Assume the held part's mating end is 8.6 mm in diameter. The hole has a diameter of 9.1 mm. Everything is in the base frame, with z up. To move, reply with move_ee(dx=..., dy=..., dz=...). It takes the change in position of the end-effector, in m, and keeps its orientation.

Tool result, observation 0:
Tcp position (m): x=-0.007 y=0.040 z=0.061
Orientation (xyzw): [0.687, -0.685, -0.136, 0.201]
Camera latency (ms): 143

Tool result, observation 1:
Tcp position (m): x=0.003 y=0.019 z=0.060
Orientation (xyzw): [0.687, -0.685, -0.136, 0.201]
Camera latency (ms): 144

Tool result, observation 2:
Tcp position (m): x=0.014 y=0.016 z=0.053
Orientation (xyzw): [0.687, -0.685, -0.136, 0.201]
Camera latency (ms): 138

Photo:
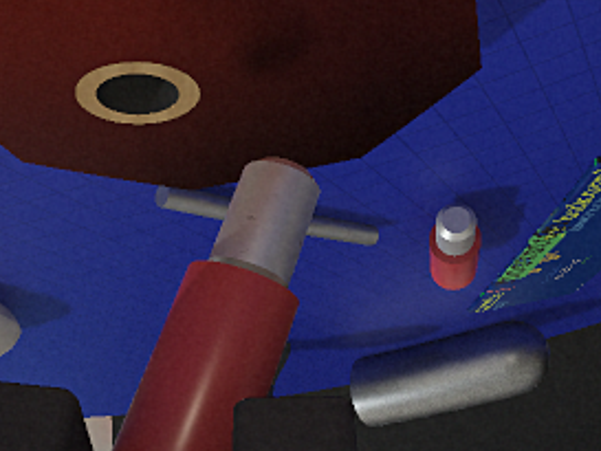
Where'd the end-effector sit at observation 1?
x=0.003 y=0.019 z=0.060
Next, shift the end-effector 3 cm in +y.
move_ee(dx=0.000, dy=0.030, dz=0.000)
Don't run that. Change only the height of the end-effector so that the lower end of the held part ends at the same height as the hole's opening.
move_ee(dx=0.000, dy=0.000, dz=-0.008)
